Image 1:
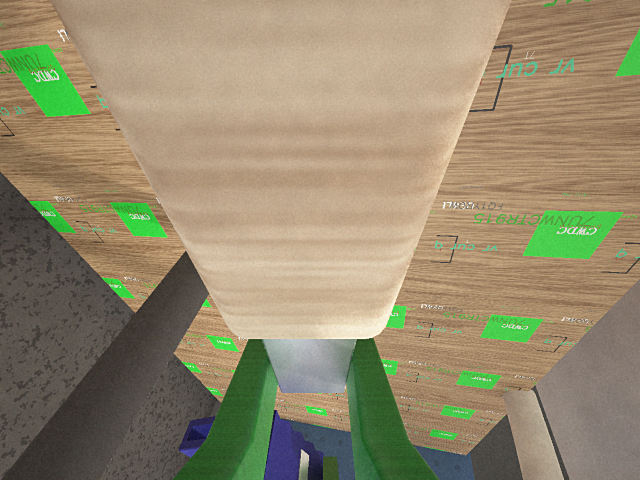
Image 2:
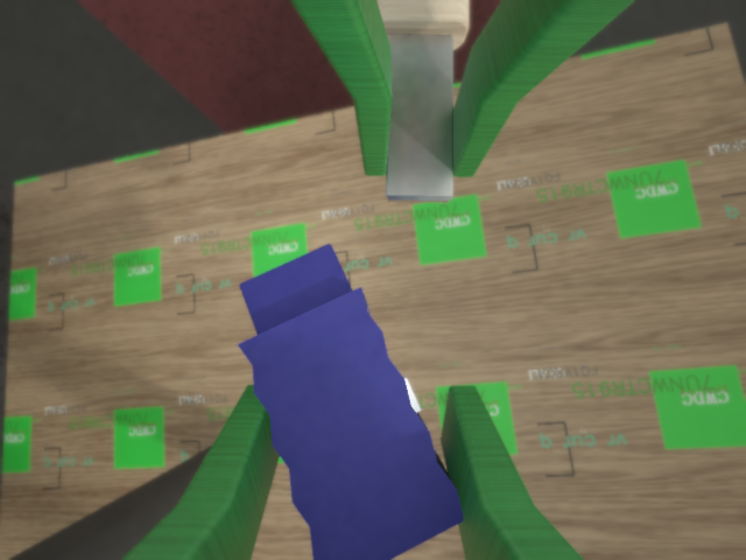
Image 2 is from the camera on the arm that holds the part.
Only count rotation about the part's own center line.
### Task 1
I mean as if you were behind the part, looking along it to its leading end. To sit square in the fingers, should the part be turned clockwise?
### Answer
Yes
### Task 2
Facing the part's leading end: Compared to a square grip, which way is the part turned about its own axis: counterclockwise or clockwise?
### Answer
Clockwise
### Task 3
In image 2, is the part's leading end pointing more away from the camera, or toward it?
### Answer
Away
